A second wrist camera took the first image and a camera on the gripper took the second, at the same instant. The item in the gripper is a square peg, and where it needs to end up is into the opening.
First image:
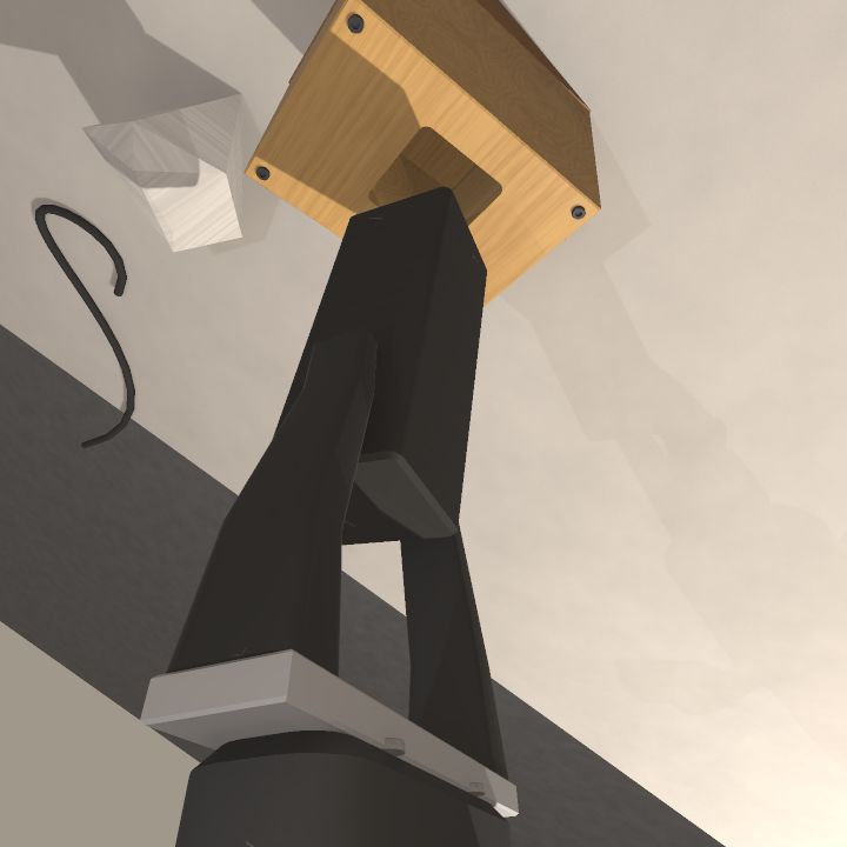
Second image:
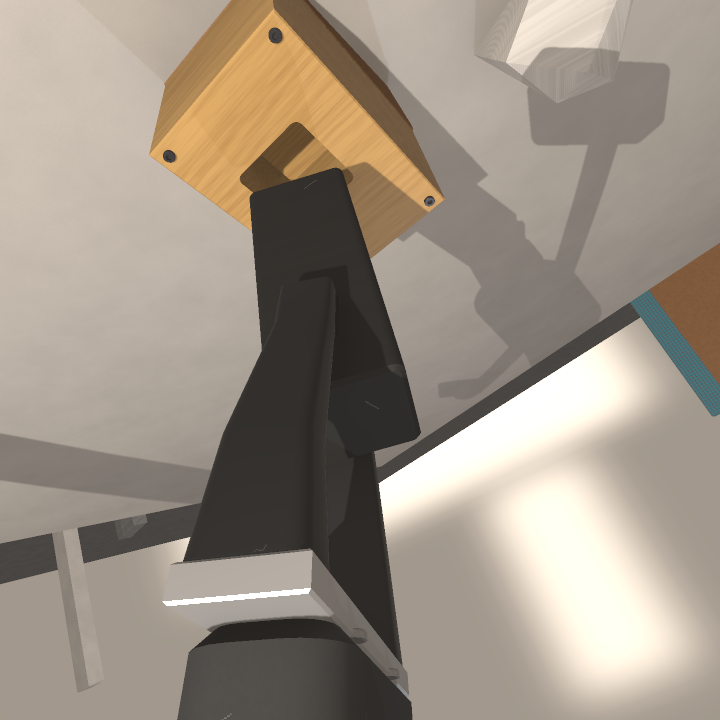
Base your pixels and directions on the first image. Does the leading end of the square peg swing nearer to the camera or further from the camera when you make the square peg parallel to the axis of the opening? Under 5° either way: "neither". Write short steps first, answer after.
Leading end at [420, 245]
50 mm back along its center line: [394, 358]
If it were straight, that would be at [400, 358]
The difference has a component of 1.2 px further from the camera
At about 2.5 px/mm, that's 1.2 / 2.5 = 0.5 mm
Its back end leans asin(0.5 / 50) = 1° that way, so its leading end points nearer to the camera
Answer: neither
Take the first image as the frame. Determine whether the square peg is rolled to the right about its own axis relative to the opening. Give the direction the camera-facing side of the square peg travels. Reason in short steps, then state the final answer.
Across its leading end, its midline runs from [375, 258] to [467, 231]
Matched to the opening, that would run from [391, 274] to [452, 212]
So it's rolled about 29° to the right
Answer: yes
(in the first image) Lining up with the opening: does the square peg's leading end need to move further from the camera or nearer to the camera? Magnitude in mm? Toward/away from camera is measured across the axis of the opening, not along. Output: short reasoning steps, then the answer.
The first image: leading end at [420, 245], opening at [434, 193]
The second image: leading end at [307, 218], opening at [297, 178]
Let g be the gap along the axis, d the offset away from the first image's camera, and s the offset to the right in the first image
s ≈ -1.7 mm
In the first image it looks 16.4 mm out along the axis: 0.54 g + 0.84 d + 0.01 s = 16.4
In the second image it looks 14.9 mm out along the axis: 0.49 g - 0.81 d - 0.33 s = 14.9
Solving: g = 29.8 mm, d = 0.4 mm
Answer: 0.4 mm nearer
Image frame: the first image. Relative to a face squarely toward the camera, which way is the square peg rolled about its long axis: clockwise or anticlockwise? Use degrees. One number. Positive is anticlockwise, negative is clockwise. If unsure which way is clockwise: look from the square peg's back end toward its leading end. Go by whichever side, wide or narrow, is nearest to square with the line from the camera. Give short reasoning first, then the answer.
Across its leading end, its midline runs from [375, 258] to [467, 231]
Square to the camera, that would run from [370, 233] to [469, 257]
So it's rolled about 35° anticlockwise
Answer: 35
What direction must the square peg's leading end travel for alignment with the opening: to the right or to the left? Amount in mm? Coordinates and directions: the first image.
1.7 mm right
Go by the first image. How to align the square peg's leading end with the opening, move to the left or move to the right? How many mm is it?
1.7 mm right
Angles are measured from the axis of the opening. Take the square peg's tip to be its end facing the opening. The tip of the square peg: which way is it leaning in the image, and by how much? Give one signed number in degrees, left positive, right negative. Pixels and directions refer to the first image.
-2°
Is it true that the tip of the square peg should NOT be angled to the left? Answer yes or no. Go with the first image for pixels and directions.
no
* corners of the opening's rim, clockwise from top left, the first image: [425, 122], [506, 188], [441, 252], [364, 197]
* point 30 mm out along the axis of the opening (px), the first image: [425, 245]
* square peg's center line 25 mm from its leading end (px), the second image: [315, 258]
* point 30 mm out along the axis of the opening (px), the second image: [303, 218]
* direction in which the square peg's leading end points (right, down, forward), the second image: [-0.18, -0.73, 0.66]
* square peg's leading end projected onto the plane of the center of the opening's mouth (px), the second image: [301, 178]
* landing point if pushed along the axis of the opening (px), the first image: [429, 193]
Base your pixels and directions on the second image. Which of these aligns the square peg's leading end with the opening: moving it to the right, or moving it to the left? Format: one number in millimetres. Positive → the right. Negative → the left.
-1.7
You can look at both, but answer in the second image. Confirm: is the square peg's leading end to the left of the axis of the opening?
no
